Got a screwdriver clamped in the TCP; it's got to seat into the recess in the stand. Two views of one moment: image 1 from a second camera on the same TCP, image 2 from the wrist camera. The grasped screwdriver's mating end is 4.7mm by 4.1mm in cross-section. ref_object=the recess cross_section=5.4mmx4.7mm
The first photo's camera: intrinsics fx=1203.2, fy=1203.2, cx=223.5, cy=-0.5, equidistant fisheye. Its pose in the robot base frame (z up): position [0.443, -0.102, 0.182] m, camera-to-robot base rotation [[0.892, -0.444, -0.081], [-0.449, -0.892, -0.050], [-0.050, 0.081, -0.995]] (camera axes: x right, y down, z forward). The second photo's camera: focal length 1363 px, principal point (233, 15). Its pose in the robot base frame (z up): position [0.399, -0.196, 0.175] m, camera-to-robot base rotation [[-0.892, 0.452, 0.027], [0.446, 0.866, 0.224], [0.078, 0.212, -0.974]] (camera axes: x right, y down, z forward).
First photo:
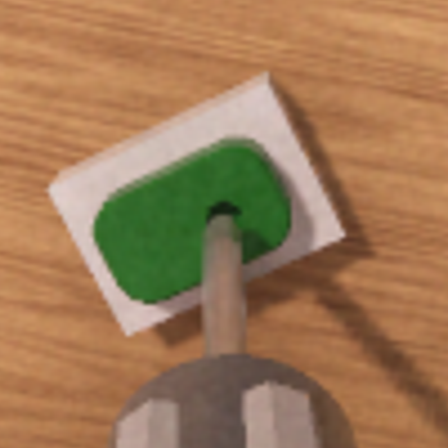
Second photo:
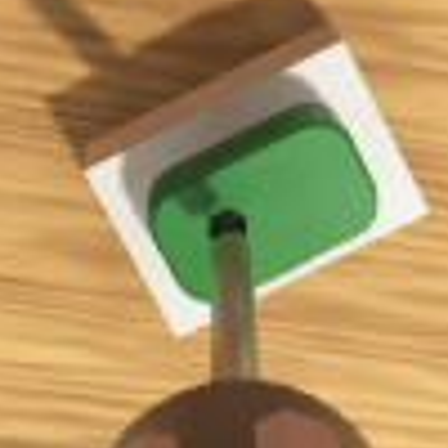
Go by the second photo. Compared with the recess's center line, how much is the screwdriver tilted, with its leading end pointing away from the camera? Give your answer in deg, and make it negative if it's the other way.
4
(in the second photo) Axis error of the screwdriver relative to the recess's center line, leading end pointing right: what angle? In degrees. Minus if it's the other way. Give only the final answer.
3
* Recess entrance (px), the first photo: (223, 217)
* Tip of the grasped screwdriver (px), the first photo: (222, 229)
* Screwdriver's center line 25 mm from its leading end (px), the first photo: (224, 301)
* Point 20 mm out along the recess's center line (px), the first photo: (215, 259)
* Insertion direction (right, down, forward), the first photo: [0.05, -0.08, 1.00]
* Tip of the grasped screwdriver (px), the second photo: (230, 247)
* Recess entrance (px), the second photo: (227, 227)
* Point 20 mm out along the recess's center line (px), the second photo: (241, 296)
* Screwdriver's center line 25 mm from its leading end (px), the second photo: (233, 328)
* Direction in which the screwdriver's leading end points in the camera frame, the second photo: [-0.01, -0.15, 0.99]
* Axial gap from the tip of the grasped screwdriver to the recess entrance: 6.3 mm
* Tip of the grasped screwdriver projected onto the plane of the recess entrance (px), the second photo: (226, 228)
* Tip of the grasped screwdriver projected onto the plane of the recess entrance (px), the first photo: (224, 217)
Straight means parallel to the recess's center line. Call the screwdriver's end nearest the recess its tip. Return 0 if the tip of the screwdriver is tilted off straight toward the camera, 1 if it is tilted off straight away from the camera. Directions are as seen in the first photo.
0
